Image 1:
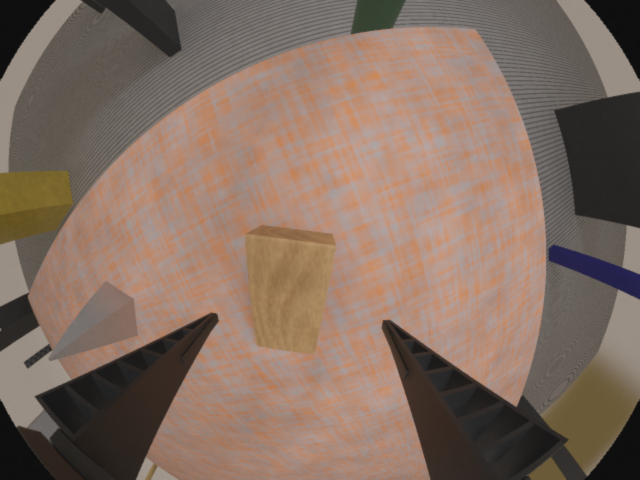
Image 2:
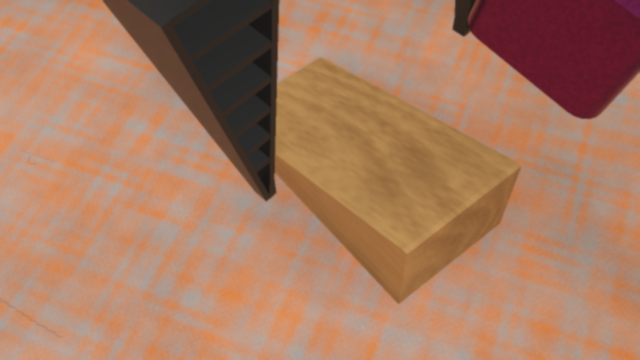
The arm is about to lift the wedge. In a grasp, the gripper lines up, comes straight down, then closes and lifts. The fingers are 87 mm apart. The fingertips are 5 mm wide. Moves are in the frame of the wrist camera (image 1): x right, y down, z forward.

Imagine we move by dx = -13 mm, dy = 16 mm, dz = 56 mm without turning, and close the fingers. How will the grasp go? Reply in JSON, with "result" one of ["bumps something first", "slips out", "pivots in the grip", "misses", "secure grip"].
{"result": "secure grip"}

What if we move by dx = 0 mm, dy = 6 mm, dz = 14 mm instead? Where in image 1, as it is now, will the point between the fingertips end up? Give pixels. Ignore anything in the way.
(300, 325)

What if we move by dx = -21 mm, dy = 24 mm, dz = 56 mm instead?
(279, 325)
